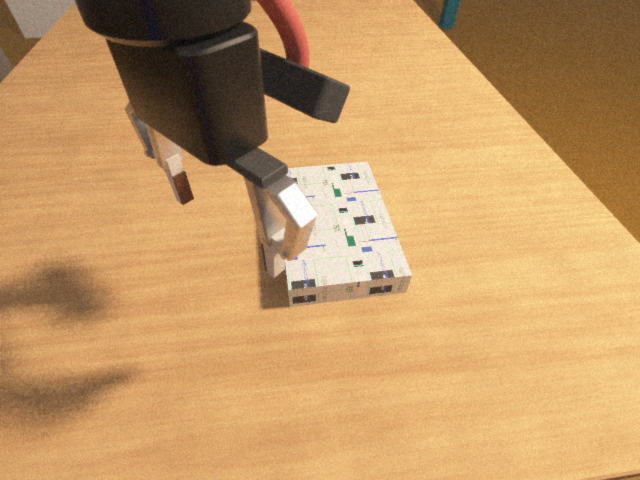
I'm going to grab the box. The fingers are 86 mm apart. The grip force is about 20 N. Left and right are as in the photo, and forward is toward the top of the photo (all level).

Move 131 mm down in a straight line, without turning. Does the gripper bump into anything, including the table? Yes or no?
Yes
